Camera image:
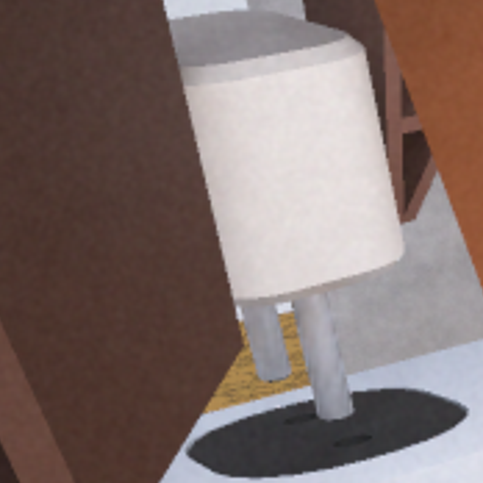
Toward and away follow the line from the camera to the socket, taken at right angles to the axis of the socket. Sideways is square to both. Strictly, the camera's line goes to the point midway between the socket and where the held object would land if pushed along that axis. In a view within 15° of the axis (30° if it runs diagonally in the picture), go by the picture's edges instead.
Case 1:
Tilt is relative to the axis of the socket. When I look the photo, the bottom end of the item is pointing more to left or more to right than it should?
left
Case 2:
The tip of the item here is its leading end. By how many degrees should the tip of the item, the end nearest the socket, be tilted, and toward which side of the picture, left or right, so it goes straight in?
2° to the right
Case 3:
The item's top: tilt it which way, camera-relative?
Away from the camera.
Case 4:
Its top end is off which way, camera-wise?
Toward the camera.
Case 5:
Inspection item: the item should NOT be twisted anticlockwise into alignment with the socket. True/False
True
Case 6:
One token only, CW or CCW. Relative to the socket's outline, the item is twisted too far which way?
CCW
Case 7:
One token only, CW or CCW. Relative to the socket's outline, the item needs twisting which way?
CW
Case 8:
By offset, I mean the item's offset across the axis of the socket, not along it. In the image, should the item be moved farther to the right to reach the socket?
Yes
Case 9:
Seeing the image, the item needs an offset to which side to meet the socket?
The right
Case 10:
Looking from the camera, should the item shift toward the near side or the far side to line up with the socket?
Near side
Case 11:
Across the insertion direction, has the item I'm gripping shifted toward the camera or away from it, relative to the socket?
It has shifted away from the camera.
